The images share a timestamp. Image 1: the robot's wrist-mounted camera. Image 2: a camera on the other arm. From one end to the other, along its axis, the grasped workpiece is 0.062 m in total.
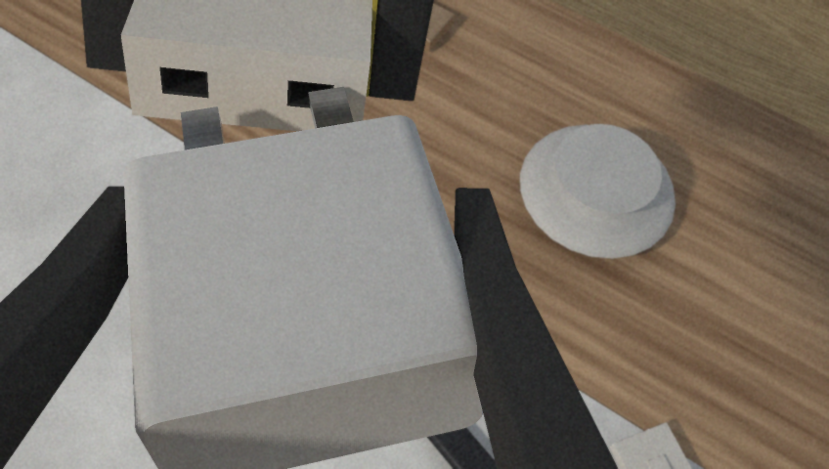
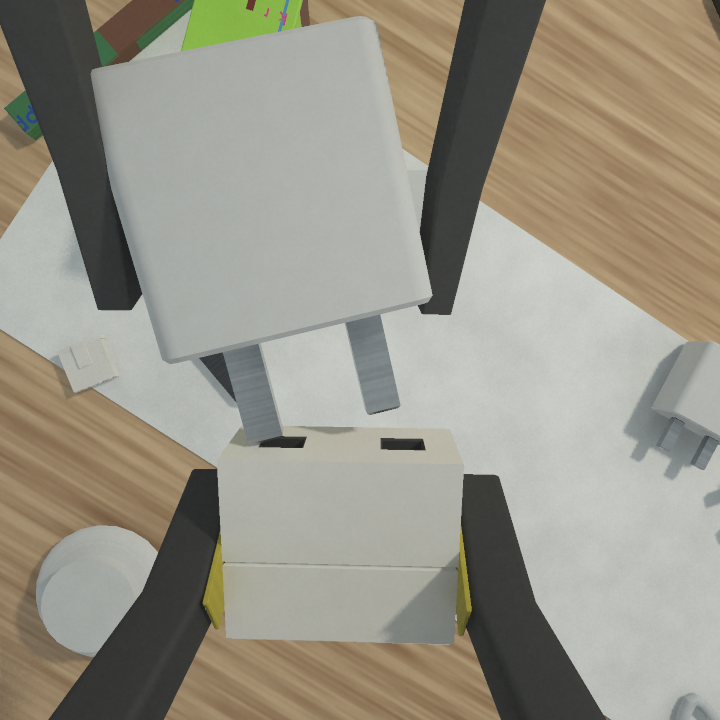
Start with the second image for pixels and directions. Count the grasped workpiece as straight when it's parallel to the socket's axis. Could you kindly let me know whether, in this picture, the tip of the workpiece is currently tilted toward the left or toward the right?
The tip is tilted toward the right.
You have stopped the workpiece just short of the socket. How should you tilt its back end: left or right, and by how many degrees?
Right, 13°
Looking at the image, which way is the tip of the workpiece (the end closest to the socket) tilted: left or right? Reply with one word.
right
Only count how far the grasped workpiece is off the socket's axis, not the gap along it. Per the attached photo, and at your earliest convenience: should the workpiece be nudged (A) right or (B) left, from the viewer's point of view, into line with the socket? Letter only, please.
A
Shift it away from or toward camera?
Toward
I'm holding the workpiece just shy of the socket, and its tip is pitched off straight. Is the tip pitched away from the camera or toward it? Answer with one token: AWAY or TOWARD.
TOWARD
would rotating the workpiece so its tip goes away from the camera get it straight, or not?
yes
